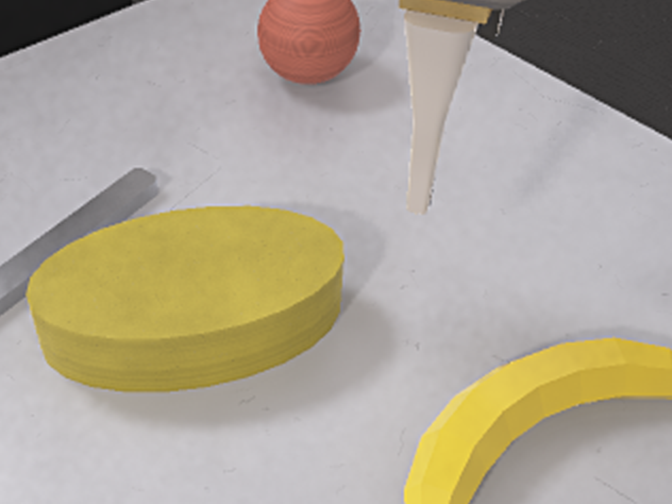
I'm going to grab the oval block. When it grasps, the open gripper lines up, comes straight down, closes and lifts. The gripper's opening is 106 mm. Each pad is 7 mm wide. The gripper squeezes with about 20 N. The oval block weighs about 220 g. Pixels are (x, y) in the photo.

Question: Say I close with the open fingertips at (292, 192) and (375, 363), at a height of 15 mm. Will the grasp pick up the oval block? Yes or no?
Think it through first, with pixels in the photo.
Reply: Way in: clear.
The fingers overlap it by 18 mm from their tips.
They meet a corner or a slope.
That's too steep for friction to hold.
Answer: No
